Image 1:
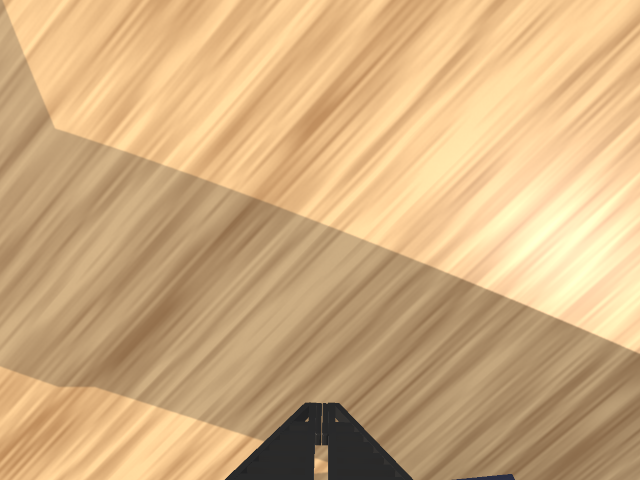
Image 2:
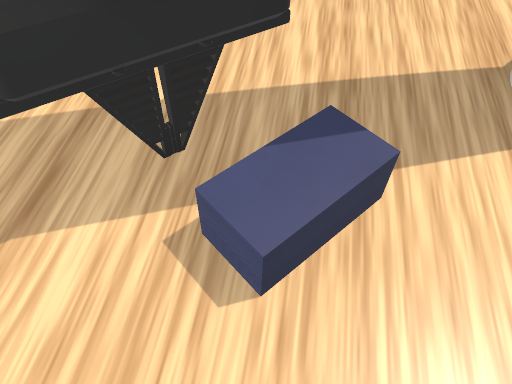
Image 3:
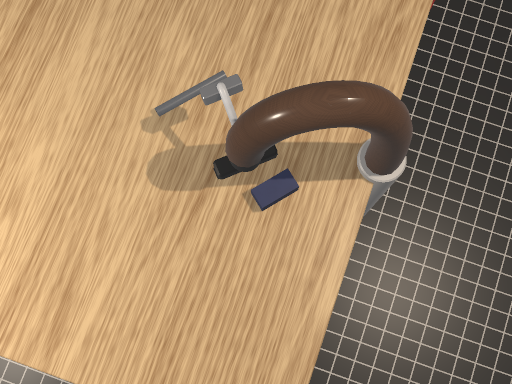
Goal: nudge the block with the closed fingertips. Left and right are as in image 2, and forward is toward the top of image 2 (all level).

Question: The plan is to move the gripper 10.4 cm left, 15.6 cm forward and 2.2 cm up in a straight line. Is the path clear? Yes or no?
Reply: Yes
